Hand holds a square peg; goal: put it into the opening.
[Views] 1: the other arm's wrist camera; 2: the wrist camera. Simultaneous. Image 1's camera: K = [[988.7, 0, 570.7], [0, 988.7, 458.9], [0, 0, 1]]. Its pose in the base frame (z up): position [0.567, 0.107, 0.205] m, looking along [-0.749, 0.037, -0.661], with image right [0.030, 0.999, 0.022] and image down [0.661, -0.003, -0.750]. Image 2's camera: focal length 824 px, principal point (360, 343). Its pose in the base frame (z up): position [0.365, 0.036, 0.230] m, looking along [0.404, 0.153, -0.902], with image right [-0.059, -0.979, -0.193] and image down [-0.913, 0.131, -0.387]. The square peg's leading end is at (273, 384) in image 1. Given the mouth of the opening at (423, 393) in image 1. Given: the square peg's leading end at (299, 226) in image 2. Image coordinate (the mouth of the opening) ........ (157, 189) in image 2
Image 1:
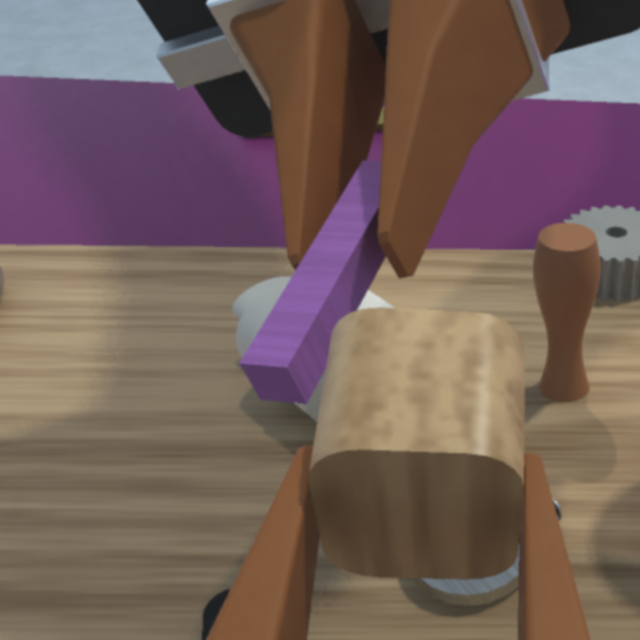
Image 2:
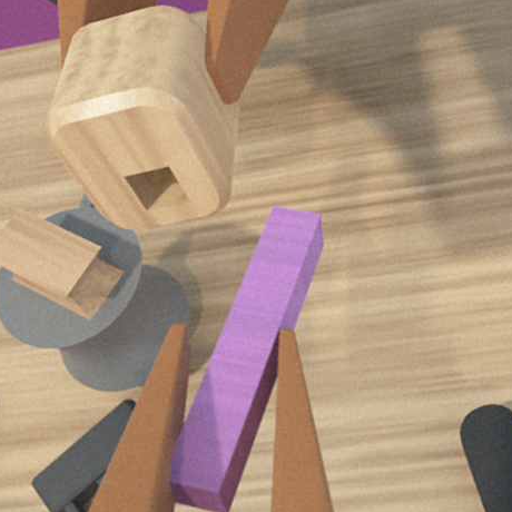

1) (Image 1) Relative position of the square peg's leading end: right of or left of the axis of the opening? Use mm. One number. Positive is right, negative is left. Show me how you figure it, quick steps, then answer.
Tip at (273, 384), opening at (423, 393)
Gap along the axis ≈ 7.8 mm
Pushed straight in, it lands at (265, 423)
Its miss has a component of 152.5 px left
Scale that way ≈ 6.9 px/mm
Offset = 152.5 / 6.9 = 22.1 mm
So: -22.1
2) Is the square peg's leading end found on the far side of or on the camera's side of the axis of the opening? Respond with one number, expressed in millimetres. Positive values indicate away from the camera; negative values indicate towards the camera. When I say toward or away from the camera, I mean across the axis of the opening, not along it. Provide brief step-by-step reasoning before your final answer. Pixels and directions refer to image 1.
Image 1: tip at (273, 384), opening at (423, 393)
Image 2: tip at (299, 226), opening at (157, 189)
Let g be the gap along the axis, d the offset away from image 1's camera, and s the offset to the right in image 1
s ≈ -22.1 mm
In image 1 it looks -0.6 mm out along the axis: 0.77 g - 0.64 d - 0.06 s = -0.6
In image 2 it looks 1.0 mm out along the axis: 0.71 g + 0.51 d + 0.49 s = 1.0
Solving: g = 7.8 mm, d = 12.4 mm
So: 12.4
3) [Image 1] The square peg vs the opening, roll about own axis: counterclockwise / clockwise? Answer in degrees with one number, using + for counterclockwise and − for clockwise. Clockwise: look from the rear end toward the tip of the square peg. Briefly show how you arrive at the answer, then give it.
Across its tip, its midline runs from (249, 381) to (297, 386)
Matched to the opening, that would run from (248, 377) to (298, 390)
So it's rolled about 14° clockwise
So: -14
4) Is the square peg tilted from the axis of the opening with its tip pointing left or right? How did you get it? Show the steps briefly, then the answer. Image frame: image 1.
Tip at (273, 384)
30 mm back along its center line: (345, 257)
If it were straight, that would be at (300, 253)
The difference has a component of 46.5 px right
At about 5.97 px/mm, that's 46.5 / 5.97 = 7.8 mm
Its rear end leans asin(7.8 / 30) = 15° that way, so its tip points left
So: Left
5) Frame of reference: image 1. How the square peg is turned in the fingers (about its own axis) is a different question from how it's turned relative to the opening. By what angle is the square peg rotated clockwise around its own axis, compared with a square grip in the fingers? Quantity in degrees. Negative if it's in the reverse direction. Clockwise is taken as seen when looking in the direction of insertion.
-7
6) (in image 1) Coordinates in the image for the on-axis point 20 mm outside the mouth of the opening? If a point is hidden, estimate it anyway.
(431, 297)
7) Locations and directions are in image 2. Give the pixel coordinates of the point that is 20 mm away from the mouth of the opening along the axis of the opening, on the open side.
(141, 274)
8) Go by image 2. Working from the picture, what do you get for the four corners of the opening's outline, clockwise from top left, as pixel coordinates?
(123, 176), (168, 166), (190, 201), (146, 210)
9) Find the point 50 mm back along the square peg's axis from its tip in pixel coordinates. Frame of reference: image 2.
(200, 485)
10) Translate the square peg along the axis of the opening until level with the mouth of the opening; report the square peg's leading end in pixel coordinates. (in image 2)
(300, 194)
